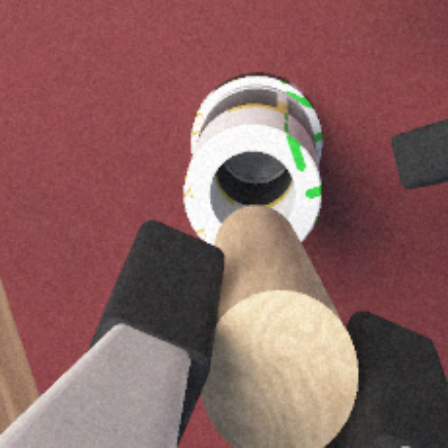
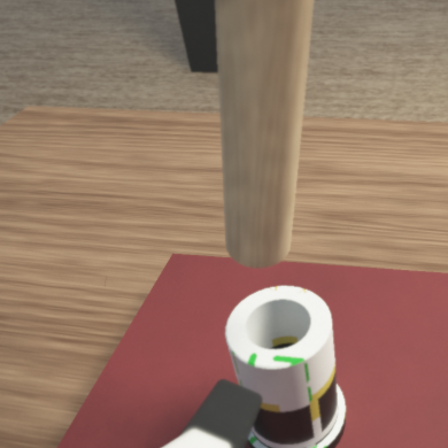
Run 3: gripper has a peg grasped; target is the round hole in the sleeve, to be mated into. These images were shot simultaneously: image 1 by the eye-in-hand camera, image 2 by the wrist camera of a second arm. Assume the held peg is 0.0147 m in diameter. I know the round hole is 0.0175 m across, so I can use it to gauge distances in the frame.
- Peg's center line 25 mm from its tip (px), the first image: (260, 274)
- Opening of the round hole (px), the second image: (278, 323)

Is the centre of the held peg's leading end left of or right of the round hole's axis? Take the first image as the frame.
Right

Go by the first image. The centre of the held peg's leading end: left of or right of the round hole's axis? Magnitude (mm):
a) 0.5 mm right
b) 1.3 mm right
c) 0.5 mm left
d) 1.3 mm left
b
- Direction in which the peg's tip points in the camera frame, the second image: [-0.12, 0.69, 0.72]

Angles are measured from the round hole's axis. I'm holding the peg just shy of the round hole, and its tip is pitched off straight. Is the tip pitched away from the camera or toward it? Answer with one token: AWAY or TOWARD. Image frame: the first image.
AWAY

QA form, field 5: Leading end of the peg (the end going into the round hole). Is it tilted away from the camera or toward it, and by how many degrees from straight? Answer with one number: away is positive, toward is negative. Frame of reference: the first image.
13°
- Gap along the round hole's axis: 28.7 mm
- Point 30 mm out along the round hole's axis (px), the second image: (262, 235)

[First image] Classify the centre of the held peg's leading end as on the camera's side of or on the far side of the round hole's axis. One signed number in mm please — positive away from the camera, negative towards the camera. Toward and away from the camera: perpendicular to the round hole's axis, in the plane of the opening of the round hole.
0.5
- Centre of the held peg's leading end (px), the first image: (256, 249)
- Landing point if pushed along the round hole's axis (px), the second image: (273, 325)

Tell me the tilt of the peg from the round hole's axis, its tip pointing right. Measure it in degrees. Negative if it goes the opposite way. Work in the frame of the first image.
-2
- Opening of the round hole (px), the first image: (252, 194)
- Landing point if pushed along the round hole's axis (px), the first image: (259, 197)
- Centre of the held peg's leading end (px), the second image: (258, 242)
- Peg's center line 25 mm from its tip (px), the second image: (260, 158)

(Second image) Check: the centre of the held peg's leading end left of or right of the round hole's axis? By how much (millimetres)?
1.3 mm left

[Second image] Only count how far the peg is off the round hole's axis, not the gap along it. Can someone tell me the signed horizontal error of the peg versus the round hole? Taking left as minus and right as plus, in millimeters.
-1.3 mm
